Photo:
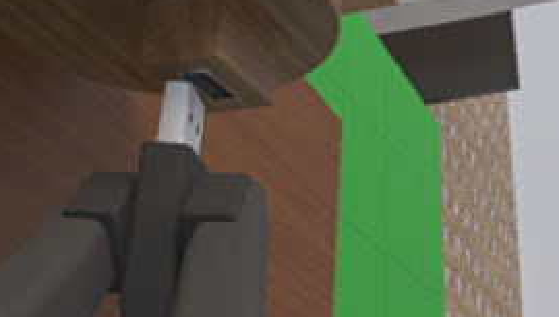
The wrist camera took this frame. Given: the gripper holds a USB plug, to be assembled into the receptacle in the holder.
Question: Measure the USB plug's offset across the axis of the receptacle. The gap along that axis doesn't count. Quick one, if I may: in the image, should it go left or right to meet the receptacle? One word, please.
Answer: right

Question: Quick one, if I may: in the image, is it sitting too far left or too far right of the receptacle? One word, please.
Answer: left

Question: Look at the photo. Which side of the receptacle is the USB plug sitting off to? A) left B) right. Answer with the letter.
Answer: A

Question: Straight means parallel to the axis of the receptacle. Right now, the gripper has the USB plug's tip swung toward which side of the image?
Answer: Right

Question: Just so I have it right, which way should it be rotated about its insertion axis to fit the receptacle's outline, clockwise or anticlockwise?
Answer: Anticlockwise

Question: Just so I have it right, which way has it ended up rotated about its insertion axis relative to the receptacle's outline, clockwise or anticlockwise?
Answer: Clockwise

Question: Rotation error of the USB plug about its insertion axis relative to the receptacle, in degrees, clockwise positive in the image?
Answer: +17.2
